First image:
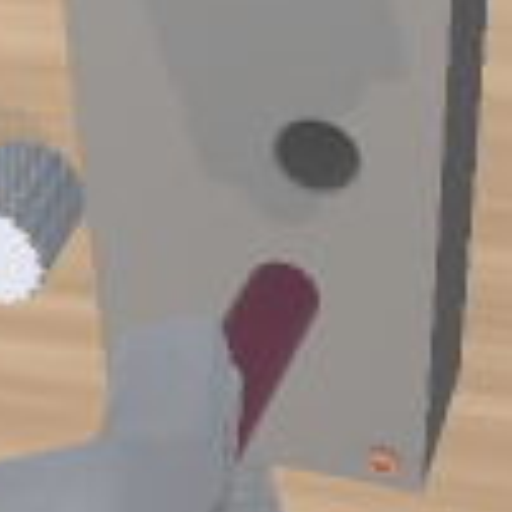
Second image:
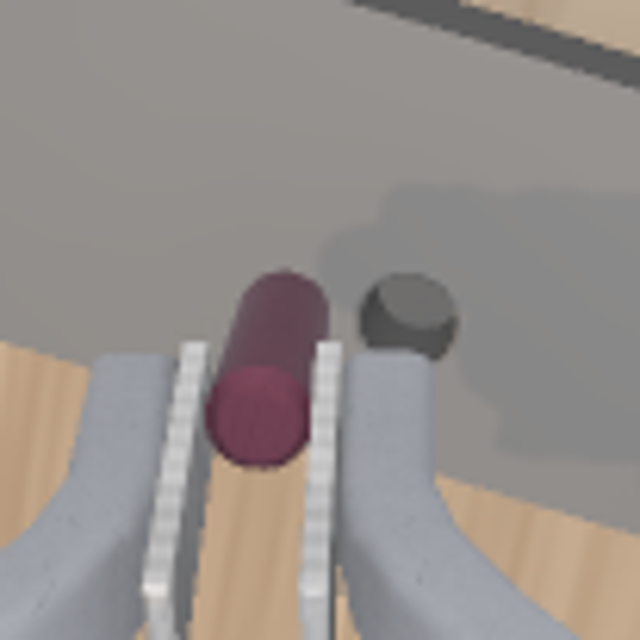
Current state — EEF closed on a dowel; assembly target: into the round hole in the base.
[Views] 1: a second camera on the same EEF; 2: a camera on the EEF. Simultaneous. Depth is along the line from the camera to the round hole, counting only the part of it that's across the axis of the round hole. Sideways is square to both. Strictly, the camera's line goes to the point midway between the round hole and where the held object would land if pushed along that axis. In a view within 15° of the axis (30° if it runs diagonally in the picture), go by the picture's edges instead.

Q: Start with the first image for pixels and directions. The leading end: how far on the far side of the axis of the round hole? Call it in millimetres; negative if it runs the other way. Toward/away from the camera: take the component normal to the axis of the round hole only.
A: +11

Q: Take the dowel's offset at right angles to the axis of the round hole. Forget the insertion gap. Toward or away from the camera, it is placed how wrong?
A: Too far away from the camera

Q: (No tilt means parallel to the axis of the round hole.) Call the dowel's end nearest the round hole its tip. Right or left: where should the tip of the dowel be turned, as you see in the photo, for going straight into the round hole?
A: left

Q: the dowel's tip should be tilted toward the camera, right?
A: yes
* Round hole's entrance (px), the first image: (316, 158)
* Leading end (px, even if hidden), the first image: (285, 290)
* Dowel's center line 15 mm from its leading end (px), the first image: (243, 363)
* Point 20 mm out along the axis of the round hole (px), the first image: (267, 259)
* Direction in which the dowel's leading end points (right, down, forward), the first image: [0.29, -0.62, 0.73]
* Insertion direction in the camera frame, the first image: [0.26, -0.70, 0.67]
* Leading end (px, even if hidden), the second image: (284, 313)
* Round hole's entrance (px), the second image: (407, 324)
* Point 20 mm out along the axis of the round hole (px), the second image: (386, 382)
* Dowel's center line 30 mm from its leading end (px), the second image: (262, 407)
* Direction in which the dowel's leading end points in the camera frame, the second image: [0.00, -0.33, 0.94]
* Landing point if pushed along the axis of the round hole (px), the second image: (301, 285)
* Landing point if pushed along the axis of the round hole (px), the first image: (310, 235)

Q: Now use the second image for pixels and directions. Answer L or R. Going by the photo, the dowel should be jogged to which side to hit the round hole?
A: R
